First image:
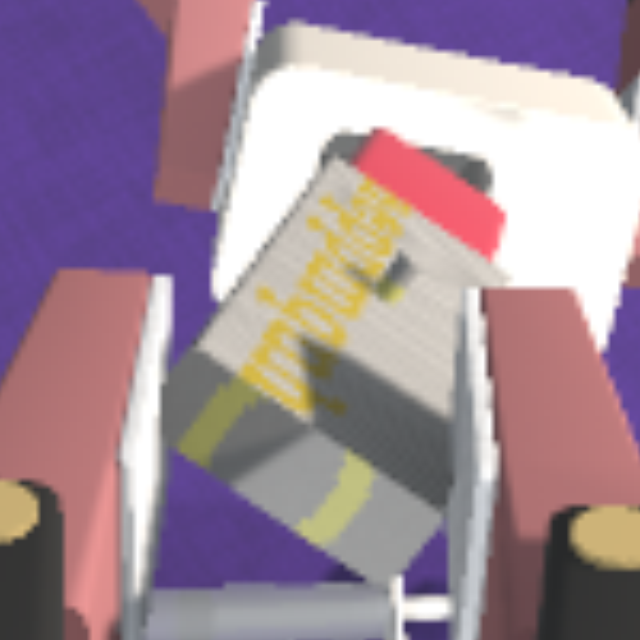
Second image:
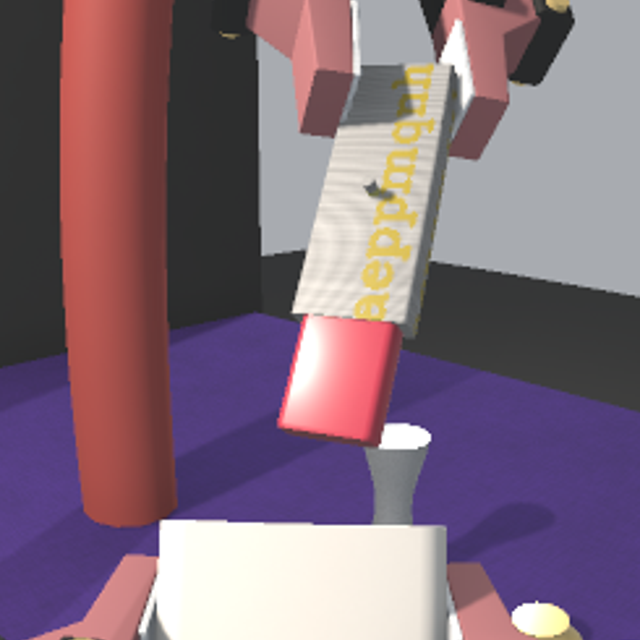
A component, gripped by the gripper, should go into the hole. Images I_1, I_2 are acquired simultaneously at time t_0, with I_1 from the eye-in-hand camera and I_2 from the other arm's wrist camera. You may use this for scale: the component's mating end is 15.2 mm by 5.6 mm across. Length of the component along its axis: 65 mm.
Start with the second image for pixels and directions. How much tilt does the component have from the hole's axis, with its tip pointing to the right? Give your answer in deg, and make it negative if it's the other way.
-12

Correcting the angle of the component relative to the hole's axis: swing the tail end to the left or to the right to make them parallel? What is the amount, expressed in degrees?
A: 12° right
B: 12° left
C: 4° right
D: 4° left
B

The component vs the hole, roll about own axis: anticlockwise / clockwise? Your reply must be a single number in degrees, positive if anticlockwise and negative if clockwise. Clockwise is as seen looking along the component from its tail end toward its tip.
-21
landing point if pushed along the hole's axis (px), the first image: [418, 150]
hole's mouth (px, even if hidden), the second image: [329, 528]
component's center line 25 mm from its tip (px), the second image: [362, 281]
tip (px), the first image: [427, 190]
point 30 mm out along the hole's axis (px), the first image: [425, 288]
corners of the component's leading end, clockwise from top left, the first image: [379, 122], [508, 211], [475, 256], [347, 168]
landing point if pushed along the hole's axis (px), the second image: [325, 527]

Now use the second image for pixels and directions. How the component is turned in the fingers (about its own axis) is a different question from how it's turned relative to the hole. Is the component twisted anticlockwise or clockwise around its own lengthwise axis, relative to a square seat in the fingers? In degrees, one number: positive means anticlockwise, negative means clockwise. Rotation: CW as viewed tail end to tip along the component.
-31
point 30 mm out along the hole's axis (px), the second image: [332, 333]
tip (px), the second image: [327, 437]

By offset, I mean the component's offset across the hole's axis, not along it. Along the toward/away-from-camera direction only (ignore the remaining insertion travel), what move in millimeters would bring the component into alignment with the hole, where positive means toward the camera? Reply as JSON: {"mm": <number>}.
{"mm": -3.4}

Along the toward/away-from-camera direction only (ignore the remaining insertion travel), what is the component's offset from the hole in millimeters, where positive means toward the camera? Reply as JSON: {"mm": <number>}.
{"mm": 3.4}
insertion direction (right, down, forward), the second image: [-0.03, 0.96, -0.28]
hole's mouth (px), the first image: [404, 181]
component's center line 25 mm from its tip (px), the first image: [388, 271]

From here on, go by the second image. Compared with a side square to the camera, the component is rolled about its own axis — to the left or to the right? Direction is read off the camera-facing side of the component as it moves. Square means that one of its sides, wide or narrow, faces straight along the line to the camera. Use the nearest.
left
